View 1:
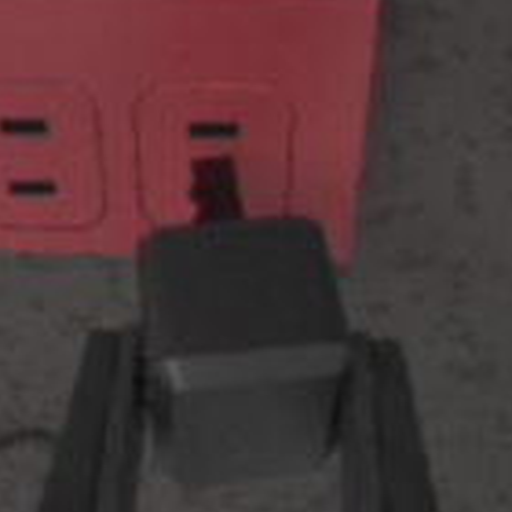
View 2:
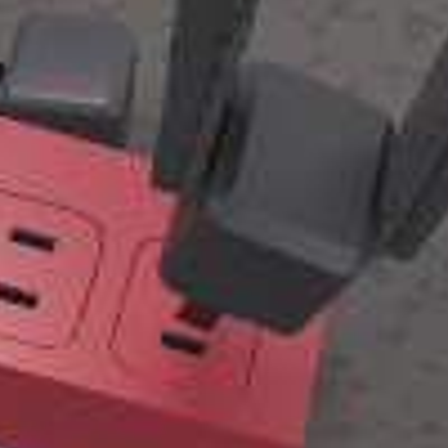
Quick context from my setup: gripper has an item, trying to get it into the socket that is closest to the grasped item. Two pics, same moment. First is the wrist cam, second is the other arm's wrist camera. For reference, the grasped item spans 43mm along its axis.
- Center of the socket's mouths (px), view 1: (213, 163)
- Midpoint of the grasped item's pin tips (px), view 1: (211, 188)
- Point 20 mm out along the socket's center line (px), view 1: (206, 250)
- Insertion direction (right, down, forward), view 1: [0.04, -0.66, 0.75]
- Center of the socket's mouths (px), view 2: (190, 314)
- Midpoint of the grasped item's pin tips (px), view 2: (199, 291)
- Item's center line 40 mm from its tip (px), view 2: (301, 167)
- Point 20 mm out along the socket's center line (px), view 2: (218, 244)
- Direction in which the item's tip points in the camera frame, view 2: [-0.29, 0.34, 0.89]
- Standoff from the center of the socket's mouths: 6.5 mm
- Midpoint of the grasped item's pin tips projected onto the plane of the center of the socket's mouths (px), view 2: (191, 313)
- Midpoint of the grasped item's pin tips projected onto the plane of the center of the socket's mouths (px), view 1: (213, 162)
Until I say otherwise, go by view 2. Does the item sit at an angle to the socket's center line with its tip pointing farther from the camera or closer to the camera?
Farther
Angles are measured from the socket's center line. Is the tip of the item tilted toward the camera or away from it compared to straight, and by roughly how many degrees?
Away from the camera, 5°
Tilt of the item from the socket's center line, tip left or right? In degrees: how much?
Left, 10 deg
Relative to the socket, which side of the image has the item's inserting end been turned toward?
Left
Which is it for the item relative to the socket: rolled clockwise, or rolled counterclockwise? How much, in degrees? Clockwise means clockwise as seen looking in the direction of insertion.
0 deg
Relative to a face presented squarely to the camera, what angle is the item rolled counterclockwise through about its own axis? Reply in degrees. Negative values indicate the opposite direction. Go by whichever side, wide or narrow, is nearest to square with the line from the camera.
21
